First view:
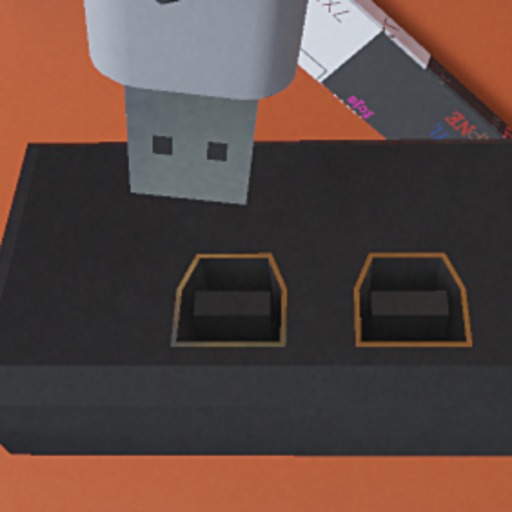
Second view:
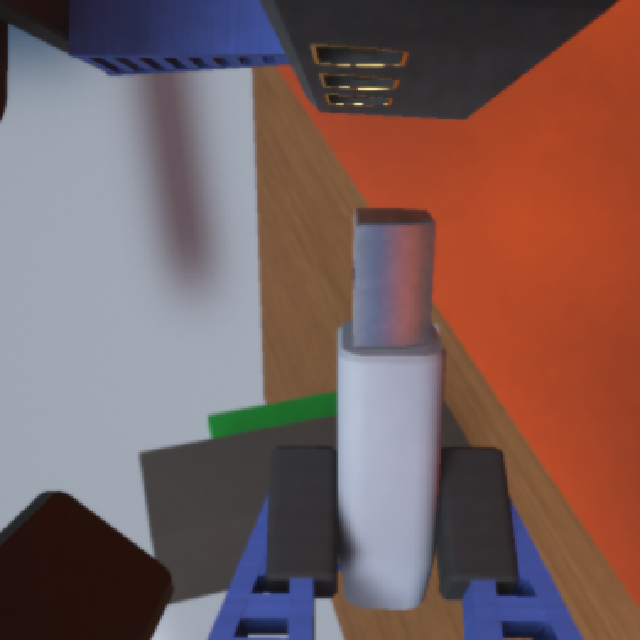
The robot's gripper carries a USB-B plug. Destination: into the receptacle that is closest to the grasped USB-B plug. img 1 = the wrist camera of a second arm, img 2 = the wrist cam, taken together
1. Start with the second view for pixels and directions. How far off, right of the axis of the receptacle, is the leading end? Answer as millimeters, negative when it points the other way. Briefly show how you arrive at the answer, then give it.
Leading end at [393, 214], receptacle at [359, 56]
Gap along the axis ≈ 14.1 mm
Pushed straight in, it lands at [404, 55]
Its miss has a component of 45.1 px right
Scale that way ≈ 10.97 px/mm
Offset = 45.1 / 10.97 = 4.1 mm
Answer: +4.1
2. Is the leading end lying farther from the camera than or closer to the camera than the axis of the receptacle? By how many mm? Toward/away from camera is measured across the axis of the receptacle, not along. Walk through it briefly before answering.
The second view: leading end at [393, 214], receptacle at [359, 56]
The first view: leading end at [194, 160], receptacle at [231, 298]
Let g be the gap along the axis, d the offset away from the second view's camera, and s the offset to the right in the second view
s ≈ 4.1 mm
In the second view it looks 13.6 mm out along the axis: 0.98 g + 0.18 d = 13.6
In the first view it looks -0.4 mm across the axis (right is positive): 0.97 d + 0.23 s = -0.4
Solving: g = 14.1 mm, d = -1.4 mm
Answer: Closer, 1.4 mm
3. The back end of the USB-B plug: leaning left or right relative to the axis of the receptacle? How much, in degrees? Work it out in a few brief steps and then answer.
Leading end at [393, 214]
30 mm back along its center line: [385, 494]
If it were straight, that would be at [371, 514]
The difference has a component of 13.8 px right
At about 9.59 px/mm, that's 13.8 / 9.59 = 1.4 mm
Its back end leans asin(1.4 / 30) = 3° that way, so its leading end points left
Answer: Right, 3°
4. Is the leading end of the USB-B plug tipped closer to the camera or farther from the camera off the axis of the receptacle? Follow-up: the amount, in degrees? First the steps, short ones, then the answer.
Leading end at [393, 214]
30 mm back along its center line: [385, 494]
If it were straight, that would be at [371, 514]
The difference has a component of 17.4 px farther from the camera
At about 3.77 px/mm, that's 17.4 / 3.77 = 4.6 mm
Its back end leans asin(4.6 / 30) = 9° that way, so its leading end points closer to the camera
Answer: Closer, 9°
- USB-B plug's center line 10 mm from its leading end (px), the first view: [198, 60]
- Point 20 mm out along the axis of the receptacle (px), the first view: [200, 157]
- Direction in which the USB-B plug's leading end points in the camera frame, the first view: [-0.12, 0.62, 0.78]
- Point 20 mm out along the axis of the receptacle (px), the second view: [346, 273]
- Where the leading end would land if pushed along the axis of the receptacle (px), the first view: [216, 256]
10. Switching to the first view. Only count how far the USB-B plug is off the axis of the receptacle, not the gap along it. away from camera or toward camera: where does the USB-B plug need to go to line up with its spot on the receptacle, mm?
toward camera, 4.3 mm
